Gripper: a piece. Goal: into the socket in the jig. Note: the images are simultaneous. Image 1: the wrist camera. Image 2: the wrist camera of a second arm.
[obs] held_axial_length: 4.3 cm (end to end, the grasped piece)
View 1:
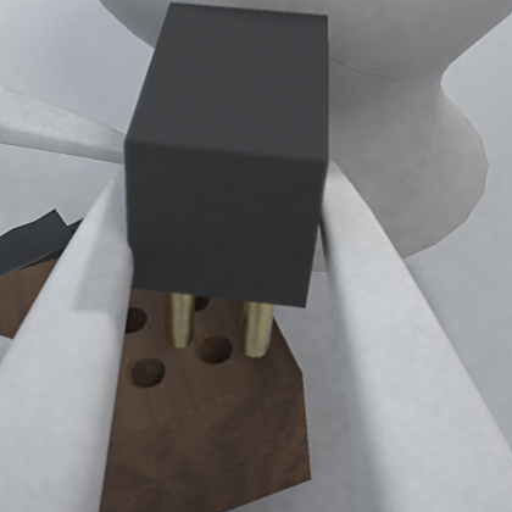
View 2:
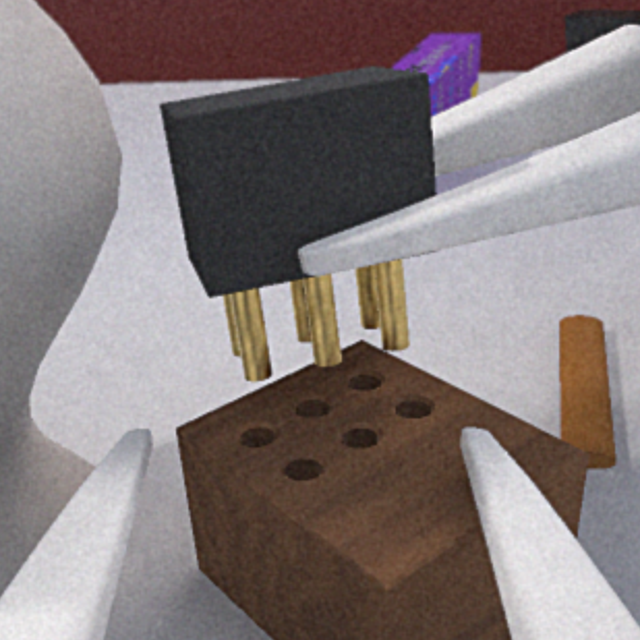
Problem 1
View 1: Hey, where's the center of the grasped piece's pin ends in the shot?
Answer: (223, 284)
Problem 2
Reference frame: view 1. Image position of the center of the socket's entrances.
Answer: (162, 307)
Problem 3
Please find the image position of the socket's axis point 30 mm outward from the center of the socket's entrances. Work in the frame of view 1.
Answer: (133, 181)
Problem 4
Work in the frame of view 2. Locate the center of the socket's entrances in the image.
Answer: (335, 419)
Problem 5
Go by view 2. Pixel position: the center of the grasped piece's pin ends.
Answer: (318, 349)
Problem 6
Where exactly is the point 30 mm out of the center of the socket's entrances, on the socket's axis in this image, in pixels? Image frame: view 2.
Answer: (328, 253)
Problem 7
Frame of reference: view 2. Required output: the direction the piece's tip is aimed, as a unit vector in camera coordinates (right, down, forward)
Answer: [0.14, 0.90, 0.41]
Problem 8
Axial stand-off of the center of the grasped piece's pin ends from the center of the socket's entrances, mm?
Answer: 7.0 mm
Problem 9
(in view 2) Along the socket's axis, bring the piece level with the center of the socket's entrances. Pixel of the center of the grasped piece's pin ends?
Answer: (320, 383)
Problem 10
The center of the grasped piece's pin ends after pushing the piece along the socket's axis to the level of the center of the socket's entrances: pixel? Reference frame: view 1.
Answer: (228, 311)
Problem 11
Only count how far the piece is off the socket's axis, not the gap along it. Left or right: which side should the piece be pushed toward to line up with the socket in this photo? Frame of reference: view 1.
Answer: left
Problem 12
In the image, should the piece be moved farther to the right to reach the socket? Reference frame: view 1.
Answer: No
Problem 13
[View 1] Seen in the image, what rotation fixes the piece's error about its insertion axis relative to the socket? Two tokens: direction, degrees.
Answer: anticlockwise 25
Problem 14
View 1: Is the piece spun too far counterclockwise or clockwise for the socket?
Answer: Clockwise
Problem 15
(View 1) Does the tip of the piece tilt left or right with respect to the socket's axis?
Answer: Left
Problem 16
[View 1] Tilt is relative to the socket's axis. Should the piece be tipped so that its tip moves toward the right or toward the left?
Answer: Its tip should move toward the right.
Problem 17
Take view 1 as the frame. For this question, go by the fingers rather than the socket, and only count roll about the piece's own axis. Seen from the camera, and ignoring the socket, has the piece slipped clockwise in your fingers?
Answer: Yes
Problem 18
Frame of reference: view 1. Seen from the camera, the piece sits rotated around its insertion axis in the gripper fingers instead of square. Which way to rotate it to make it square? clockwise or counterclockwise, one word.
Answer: counterclockwise
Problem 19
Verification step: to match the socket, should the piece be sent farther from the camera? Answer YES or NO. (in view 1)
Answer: YES
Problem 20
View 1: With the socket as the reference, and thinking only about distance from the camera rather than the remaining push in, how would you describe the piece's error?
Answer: Closer to the camera than the target
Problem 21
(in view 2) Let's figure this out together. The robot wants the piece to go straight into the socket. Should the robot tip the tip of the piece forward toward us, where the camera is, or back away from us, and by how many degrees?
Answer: Back away from us, 8 degrees.
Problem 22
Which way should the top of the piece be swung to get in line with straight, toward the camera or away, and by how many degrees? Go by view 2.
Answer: Toward the camera, 8°
